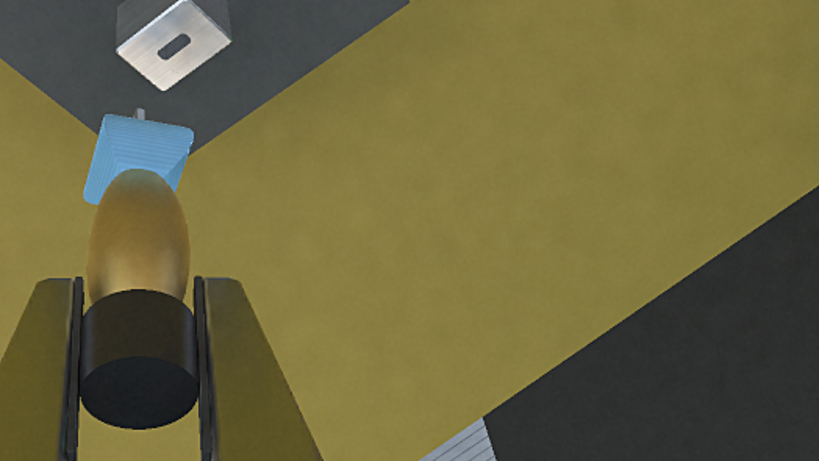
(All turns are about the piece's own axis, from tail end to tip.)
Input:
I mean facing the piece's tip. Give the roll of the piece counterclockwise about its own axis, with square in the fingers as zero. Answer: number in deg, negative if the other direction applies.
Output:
13
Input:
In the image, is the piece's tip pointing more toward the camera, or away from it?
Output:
away
